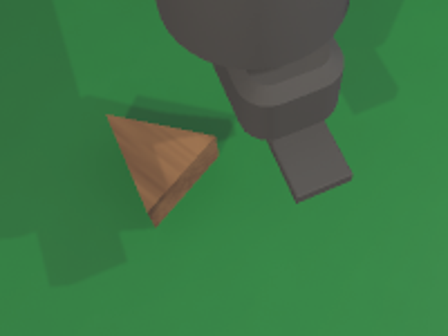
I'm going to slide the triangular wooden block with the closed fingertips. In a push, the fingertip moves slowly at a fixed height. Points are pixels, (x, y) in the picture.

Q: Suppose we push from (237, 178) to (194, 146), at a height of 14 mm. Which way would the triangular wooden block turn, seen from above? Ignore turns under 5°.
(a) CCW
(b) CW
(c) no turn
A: a
